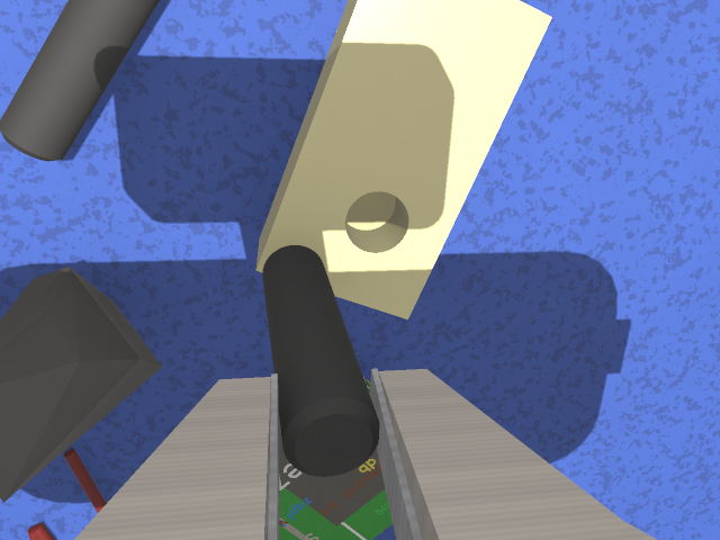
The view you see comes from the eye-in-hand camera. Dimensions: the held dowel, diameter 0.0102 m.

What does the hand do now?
Tilt the held dowel's back end 4° left and 4° towards the camera, pivoting on its tip. Shift the held dowel 15.4 mm right and 4.4 mm towards the camera. Then slide it straight in.
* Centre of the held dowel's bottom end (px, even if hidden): (293, 270)
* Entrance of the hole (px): (377, 222)
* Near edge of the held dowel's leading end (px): (286, 249)
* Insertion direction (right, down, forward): [-0.14, -0.37, 0.92]
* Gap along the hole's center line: 0.5 mm
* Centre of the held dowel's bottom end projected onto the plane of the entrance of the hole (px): (293, 269)
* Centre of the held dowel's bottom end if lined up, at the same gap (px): (377, 223)
